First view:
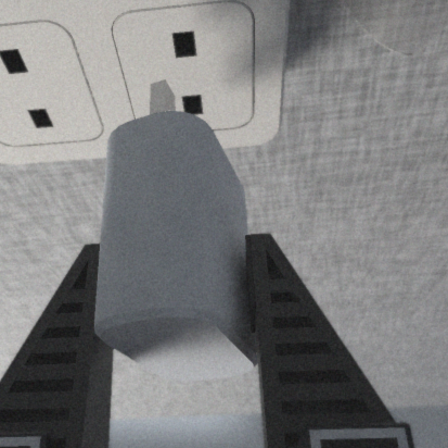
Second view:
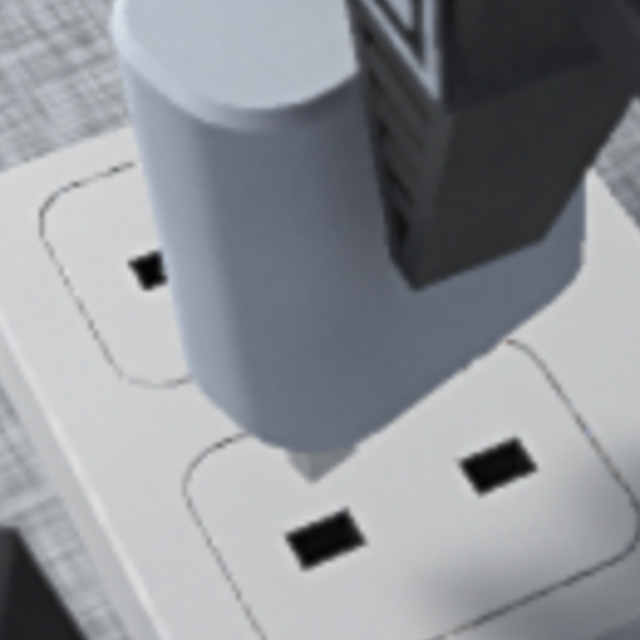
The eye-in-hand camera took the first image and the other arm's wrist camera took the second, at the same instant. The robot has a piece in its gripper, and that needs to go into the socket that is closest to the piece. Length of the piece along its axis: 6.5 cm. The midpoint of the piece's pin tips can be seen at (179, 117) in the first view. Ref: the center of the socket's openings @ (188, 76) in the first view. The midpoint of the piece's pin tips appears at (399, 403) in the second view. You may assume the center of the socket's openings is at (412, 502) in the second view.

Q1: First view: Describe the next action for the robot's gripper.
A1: Roll the piece 16 deg clockwise, as seen from its rear end. Shift the piece 0.0026 m to the right. Then push it straight in.
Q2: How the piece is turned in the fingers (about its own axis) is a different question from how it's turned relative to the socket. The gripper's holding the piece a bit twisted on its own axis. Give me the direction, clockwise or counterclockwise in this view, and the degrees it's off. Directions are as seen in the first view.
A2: Counterclockwise, 16°
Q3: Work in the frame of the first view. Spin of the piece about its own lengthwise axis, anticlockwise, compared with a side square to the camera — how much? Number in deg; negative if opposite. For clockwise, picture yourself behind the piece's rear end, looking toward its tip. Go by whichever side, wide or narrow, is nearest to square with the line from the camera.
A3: 22
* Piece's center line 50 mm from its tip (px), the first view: (182, 289)
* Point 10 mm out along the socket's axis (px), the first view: (189, 103)
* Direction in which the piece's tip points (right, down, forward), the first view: [-0.01, -0.87, 0.49]
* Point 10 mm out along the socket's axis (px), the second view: (408, 449)
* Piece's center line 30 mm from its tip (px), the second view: (380, 219)
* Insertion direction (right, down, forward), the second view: [-0.01, 0.58, 0.81]
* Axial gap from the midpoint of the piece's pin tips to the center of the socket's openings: 0.0152 m
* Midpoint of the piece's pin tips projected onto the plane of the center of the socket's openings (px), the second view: (405, 485)
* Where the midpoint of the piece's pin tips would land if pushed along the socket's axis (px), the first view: (179, 76)
